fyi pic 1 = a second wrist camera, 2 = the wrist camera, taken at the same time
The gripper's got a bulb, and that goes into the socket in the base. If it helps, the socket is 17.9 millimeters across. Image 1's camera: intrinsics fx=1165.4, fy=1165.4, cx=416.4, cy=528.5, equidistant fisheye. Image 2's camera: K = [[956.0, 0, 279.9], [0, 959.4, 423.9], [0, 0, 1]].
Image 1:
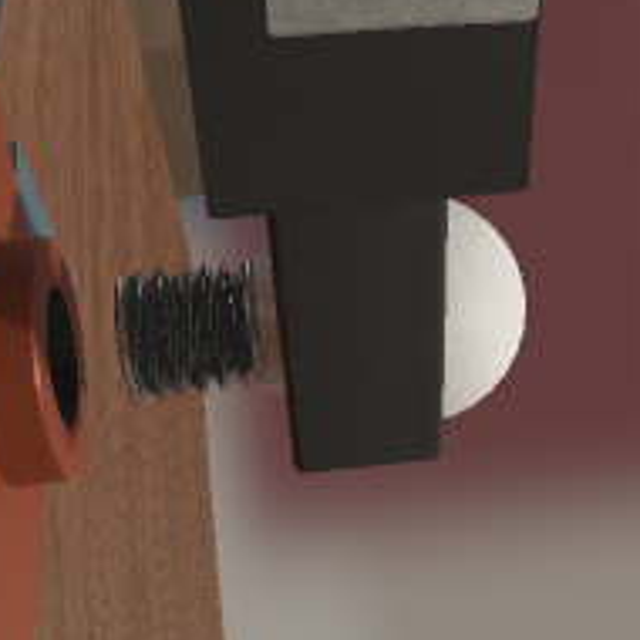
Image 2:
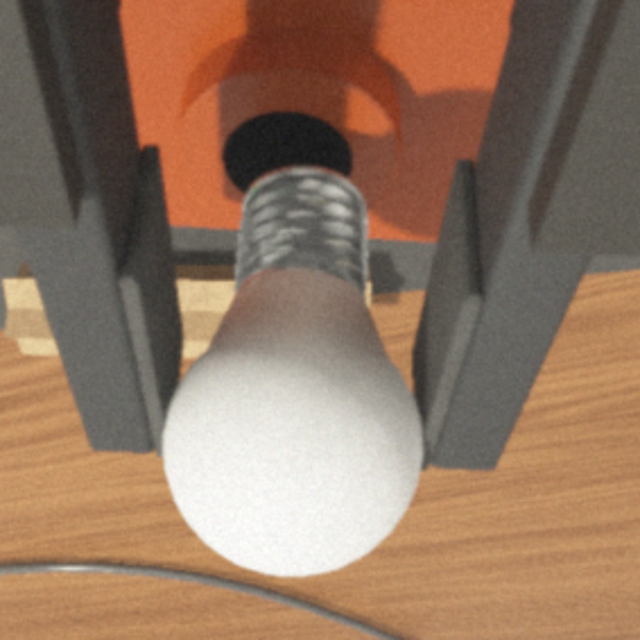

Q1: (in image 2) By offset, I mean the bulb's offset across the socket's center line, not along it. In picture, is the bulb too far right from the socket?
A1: Yes
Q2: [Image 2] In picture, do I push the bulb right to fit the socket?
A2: No
